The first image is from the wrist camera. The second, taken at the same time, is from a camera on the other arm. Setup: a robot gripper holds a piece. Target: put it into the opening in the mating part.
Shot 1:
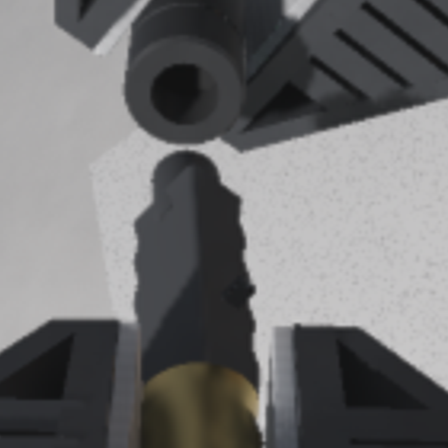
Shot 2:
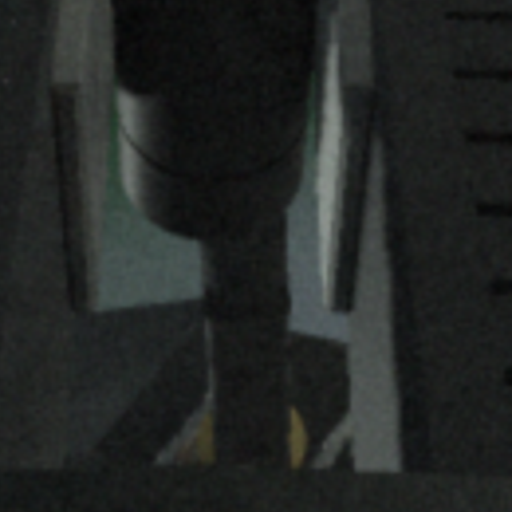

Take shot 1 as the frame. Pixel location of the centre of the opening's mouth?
(184, 94)
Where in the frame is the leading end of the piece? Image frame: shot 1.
(185, 178)
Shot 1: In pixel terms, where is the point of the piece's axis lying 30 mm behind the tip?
(198, 418)
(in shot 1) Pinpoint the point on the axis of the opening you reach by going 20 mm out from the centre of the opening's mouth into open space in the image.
(177, 221)
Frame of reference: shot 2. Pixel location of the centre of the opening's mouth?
(212, 165)
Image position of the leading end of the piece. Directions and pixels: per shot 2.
(242, 220)
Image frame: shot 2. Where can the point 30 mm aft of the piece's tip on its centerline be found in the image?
(251, 444)
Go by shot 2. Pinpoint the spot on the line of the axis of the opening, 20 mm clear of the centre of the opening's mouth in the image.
(210, 332)
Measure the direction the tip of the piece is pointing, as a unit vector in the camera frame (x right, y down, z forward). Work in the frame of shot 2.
[-0.02, -0.73, -0.68]
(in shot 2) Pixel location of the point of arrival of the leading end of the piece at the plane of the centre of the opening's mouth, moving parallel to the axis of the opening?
(245, 136)
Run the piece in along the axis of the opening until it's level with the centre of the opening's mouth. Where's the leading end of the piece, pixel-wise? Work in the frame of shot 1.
(188, 123)
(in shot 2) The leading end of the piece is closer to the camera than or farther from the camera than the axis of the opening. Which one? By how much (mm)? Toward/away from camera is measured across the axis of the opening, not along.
Farther, 2 mm
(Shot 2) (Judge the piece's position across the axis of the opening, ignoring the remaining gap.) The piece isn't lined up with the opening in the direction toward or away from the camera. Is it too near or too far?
Too far
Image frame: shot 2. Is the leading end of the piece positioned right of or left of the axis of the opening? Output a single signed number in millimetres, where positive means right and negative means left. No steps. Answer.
2
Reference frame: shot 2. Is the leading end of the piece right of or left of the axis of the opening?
Right
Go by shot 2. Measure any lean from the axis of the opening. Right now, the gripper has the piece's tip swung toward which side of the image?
Left
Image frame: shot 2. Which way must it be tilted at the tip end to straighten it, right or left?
right
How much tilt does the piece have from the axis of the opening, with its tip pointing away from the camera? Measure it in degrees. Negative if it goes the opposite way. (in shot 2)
2
